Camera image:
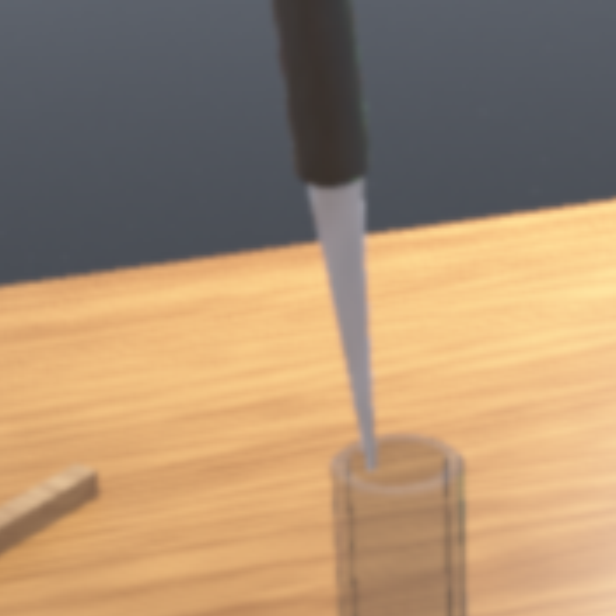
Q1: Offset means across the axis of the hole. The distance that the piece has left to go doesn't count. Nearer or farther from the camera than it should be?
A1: nearer
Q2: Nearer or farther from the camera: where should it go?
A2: farther
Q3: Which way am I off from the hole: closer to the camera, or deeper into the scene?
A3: Closer to the camera.
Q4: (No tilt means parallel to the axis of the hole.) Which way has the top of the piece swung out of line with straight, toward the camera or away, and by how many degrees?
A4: Toward the camera, 7.4°
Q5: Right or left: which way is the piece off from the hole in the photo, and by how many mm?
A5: Left, 4 mm
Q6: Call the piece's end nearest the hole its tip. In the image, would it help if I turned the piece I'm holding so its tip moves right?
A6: No
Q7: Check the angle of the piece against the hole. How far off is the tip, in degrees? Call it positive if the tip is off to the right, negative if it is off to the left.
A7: +4.0°
